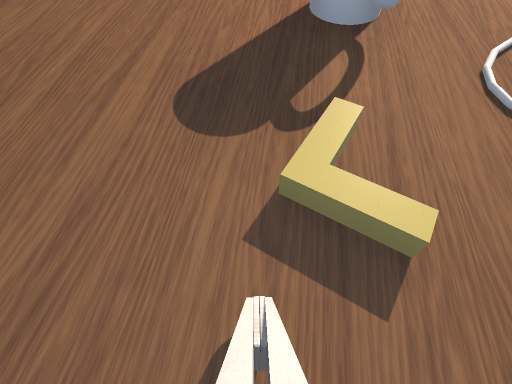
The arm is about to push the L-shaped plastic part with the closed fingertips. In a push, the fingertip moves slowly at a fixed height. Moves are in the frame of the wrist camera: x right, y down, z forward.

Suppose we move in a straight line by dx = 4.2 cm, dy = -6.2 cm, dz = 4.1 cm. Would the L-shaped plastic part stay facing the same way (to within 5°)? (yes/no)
no
